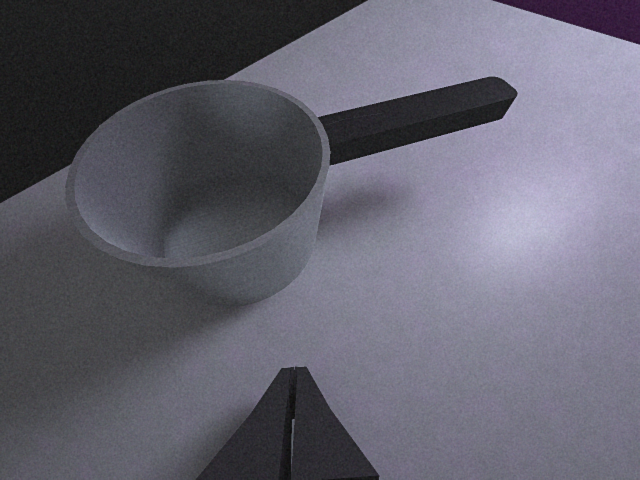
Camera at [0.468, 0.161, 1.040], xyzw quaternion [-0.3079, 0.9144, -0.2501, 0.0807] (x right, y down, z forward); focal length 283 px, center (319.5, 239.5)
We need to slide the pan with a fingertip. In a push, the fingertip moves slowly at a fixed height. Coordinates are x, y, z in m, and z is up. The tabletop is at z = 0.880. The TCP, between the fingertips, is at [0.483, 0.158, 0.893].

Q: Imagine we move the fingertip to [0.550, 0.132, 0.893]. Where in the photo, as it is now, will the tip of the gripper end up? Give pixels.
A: [234, 259]

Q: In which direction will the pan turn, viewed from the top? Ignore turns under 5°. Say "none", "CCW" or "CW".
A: CW

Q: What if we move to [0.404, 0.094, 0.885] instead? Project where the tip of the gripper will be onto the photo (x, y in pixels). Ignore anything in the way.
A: [500, 371]

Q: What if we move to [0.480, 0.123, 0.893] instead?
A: [343, 320]

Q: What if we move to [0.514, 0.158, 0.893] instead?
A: [248, 337]

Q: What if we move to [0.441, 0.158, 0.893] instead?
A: [370, 444]
